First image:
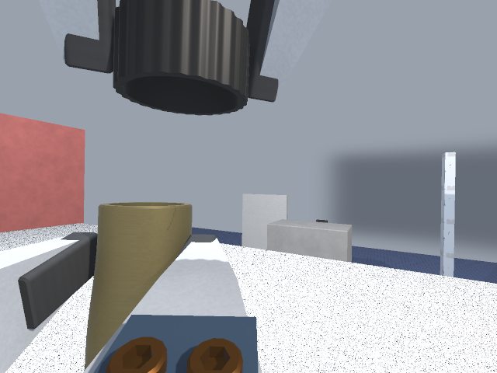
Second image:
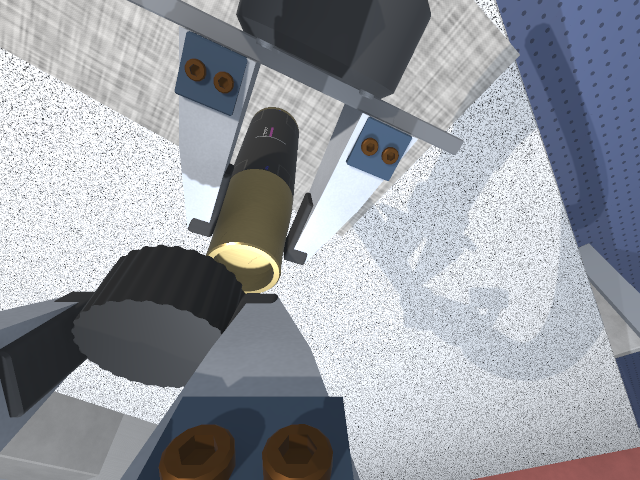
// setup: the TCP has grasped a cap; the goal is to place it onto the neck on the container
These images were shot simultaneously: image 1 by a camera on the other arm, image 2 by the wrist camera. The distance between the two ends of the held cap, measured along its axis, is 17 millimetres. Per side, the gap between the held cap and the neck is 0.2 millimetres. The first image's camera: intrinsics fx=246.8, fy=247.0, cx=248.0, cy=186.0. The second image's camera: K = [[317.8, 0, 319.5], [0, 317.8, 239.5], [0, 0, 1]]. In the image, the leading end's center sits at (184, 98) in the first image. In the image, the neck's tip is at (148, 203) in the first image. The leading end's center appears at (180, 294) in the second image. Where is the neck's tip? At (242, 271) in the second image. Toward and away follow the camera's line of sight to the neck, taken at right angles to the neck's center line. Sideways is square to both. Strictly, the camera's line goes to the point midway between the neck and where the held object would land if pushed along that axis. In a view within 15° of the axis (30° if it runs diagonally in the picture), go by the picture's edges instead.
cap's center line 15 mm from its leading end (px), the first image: (186, 44)
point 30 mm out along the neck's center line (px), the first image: (150, 120)
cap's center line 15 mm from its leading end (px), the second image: (160, 342)
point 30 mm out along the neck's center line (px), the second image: (226, 339)
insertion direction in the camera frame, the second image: [-0.01, -0.67, 0.75]
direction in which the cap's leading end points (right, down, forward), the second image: [-0.01, -0.62, 0.78]
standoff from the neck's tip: 30.8 mm
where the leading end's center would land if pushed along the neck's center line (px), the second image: (208, 224)
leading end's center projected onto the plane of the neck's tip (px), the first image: (182, 208)
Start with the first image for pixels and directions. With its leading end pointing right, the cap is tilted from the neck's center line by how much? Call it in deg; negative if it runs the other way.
0
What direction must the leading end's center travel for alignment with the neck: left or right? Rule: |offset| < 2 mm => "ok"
left
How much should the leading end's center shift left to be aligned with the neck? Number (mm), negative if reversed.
10.0
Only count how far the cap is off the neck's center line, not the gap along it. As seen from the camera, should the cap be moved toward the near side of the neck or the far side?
far
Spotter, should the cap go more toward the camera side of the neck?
No
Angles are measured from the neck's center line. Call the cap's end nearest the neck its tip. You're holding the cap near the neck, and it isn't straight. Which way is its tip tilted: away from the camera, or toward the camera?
away
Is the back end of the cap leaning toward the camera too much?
Yes
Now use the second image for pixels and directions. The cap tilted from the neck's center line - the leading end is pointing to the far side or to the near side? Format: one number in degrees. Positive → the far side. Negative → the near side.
3
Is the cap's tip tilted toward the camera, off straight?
No.
